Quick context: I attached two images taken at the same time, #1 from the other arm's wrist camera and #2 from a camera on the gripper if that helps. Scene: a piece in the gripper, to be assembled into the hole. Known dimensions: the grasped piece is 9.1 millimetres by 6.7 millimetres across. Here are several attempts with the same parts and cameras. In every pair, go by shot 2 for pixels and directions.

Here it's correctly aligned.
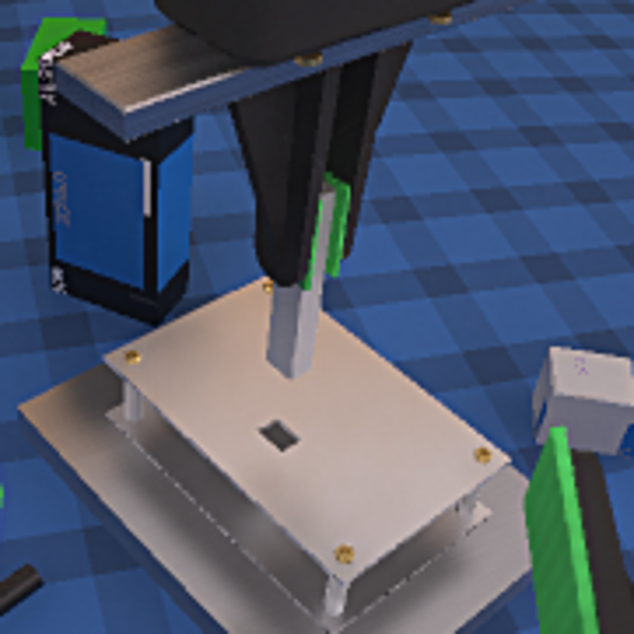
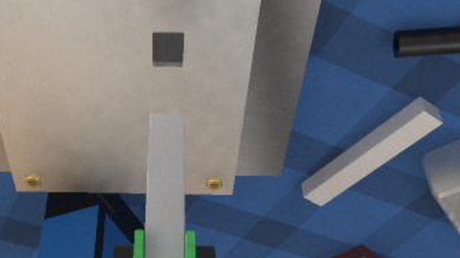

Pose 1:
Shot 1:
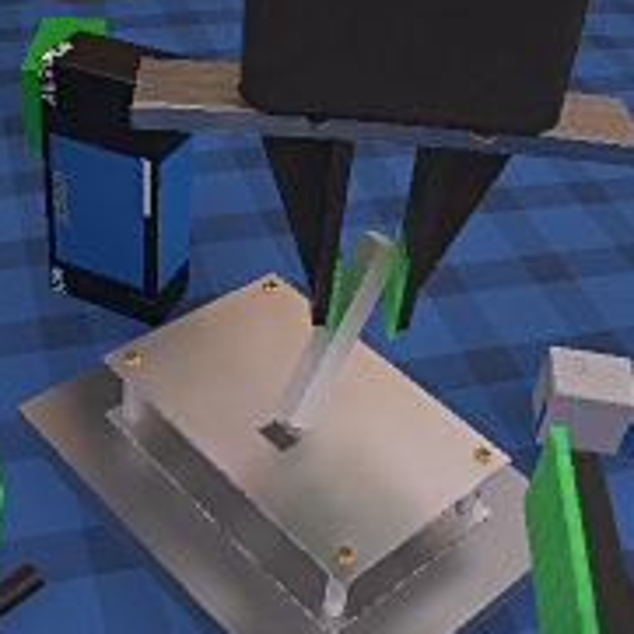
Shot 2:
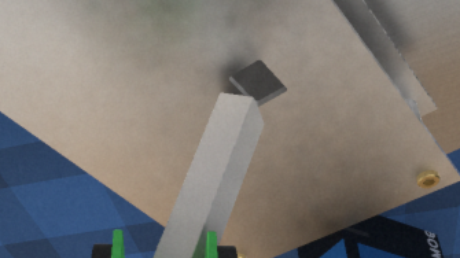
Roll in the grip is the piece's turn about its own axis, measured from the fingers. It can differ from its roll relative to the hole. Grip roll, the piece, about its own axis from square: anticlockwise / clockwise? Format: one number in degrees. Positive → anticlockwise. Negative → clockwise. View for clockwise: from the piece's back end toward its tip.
+21.7
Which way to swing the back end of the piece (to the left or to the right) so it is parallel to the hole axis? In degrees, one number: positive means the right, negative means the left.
+23.7
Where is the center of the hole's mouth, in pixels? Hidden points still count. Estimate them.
(258, 84)
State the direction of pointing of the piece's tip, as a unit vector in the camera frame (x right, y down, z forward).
[0.36, -0.88, 0.30]
